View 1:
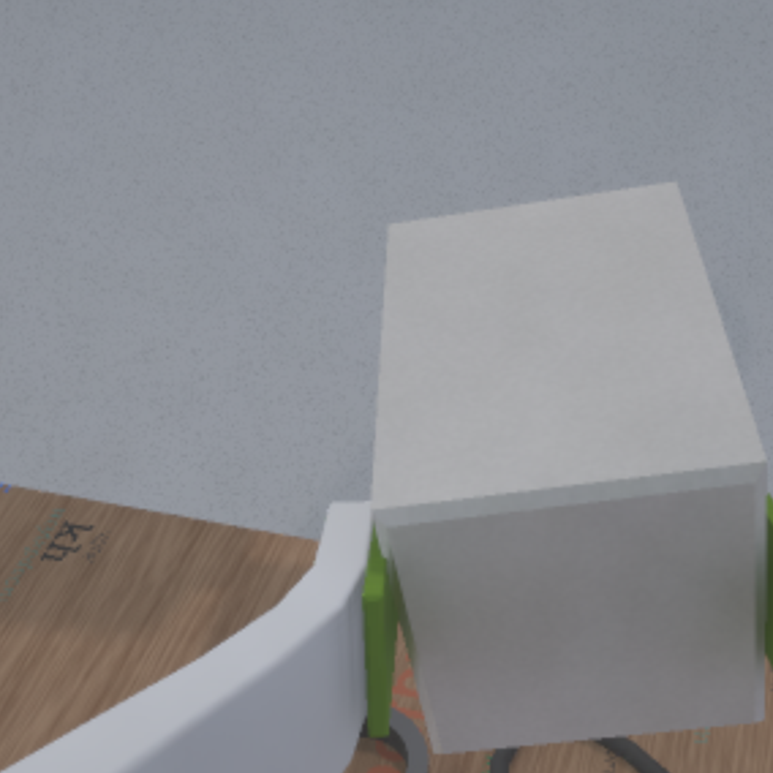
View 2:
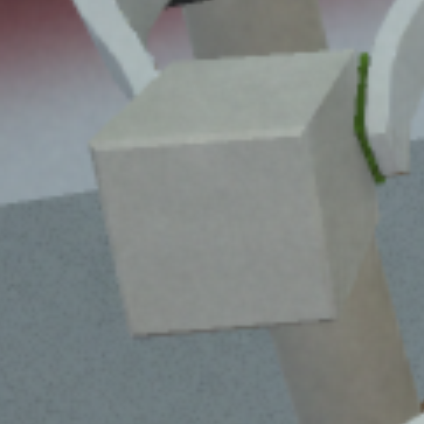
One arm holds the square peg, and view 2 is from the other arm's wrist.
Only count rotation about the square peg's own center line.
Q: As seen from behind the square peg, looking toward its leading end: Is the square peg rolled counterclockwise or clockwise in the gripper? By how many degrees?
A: 8° counterclockwise

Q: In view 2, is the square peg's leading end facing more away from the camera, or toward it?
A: toward

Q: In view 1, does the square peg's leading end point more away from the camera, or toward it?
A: away

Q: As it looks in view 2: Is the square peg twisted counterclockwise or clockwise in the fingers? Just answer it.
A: clockwise
